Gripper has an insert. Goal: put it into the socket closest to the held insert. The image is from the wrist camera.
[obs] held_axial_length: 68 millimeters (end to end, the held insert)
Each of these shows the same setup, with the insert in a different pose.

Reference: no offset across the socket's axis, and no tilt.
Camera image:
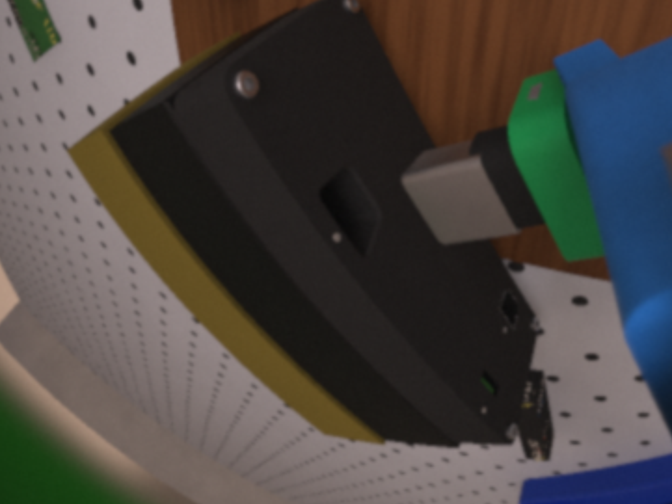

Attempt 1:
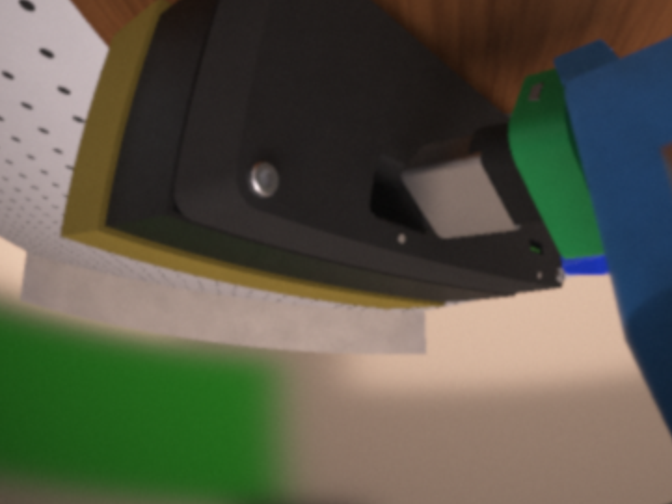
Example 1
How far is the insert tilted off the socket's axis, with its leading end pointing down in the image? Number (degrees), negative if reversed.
-1.9
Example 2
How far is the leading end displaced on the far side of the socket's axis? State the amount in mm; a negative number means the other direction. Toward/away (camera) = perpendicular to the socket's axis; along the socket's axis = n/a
-0.1
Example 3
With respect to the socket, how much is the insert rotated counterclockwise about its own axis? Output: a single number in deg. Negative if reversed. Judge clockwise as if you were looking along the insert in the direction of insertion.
-33.0
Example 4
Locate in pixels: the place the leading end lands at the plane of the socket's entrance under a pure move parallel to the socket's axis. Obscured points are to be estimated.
(400, 194)

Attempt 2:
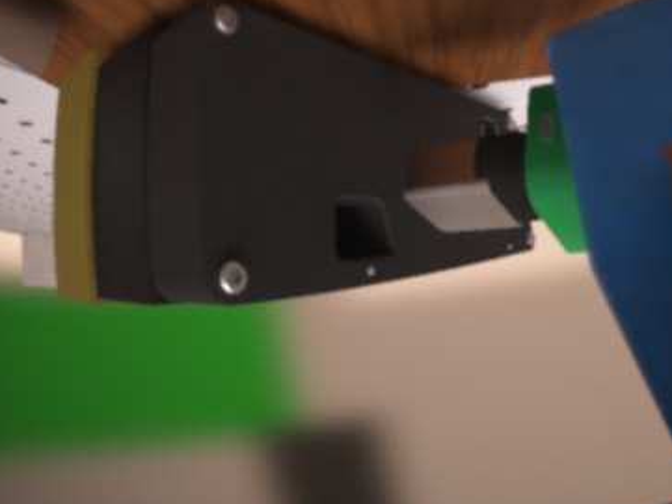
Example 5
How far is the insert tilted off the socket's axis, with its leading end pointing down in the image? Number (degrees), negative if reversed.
-5.2
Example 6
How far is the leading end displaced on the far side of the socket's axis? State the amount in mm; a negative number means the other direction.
0.4
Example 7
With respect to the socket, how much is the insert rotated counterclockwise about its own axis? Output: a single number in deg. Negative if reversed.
-24.0
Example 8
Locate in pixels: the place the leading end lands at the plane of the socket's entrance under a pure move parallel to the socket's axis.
(360, 201)
